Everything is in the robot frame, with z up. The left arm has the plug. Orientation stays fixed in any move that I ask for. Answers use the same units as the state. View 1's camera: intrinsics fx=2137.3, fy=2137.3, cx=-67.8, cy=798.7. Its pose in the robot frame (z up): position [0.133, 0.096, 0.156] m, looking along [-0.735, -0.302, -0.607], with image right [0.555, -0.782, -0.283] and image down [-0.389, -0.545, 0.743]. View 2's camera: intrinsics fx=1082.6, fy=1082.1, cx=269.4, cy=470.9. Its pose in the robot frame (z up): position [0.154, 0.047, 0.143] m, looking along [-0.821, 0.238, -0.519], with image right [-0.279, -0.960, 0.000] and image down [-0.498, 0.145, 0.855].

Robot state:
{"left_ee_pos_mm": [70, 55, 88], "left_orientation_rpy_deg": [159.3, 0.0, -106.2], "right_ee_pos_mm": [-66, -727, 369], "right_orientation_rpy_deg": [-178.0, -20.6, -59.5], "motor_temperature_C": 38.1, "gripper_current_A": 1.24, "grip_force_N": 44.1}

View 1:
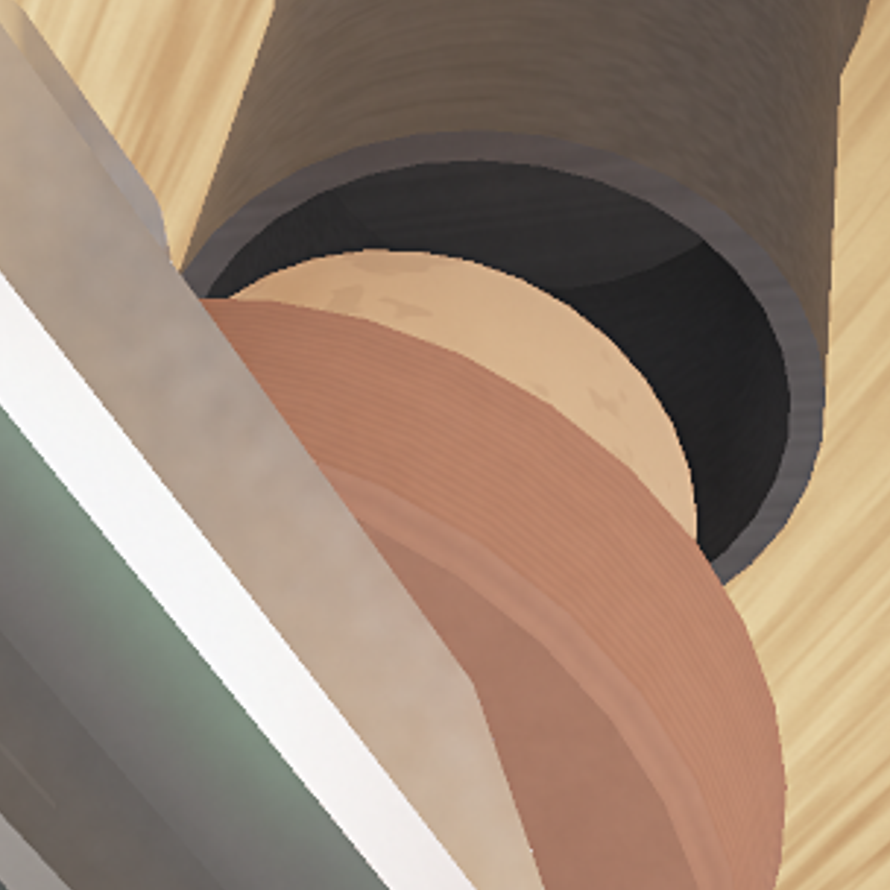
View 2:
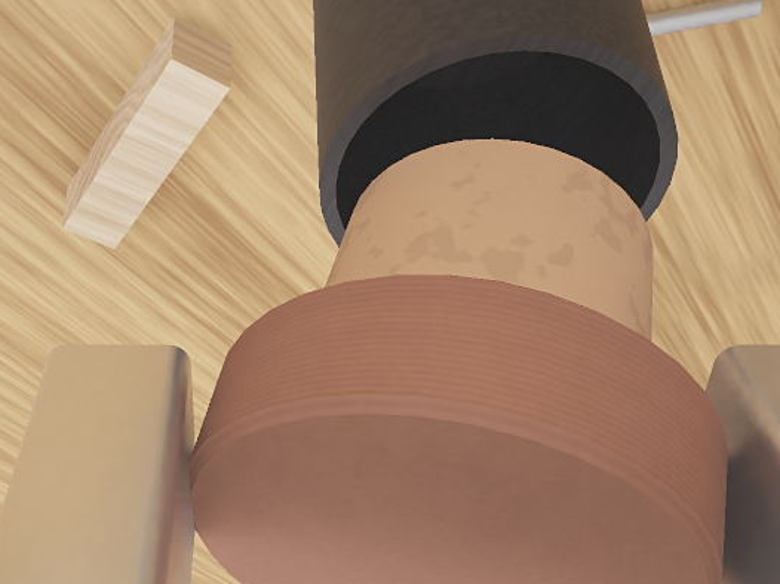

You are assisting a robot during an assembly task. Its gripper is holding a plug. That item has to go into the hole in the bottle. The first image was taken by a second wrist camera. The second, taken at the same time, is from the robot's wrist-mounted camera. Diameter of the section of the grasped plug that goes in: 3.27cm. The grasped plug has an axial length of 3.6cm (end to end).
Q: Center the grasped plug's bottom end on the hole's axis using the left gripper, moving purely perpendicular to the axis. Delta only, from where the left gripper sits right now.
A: [3, -1, 0]
